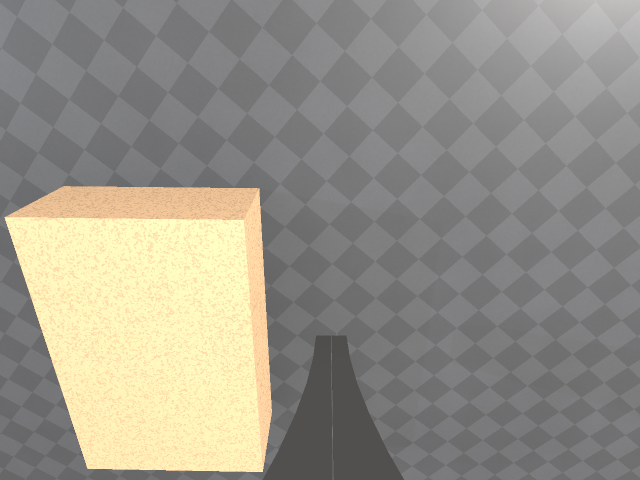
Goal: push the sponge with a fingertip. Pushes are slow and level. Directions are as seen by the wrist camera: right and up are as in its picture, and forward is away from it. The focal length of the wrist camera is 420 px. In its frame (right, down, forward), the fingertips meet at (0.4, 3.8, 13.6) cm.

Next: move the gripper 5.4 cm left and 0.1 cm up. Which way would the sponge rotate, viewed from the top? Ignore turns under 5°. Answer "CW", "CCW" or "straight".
straight

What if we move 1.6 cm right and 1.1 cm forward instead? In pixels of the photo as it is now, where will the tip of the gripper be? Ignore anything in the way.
(376, 346)
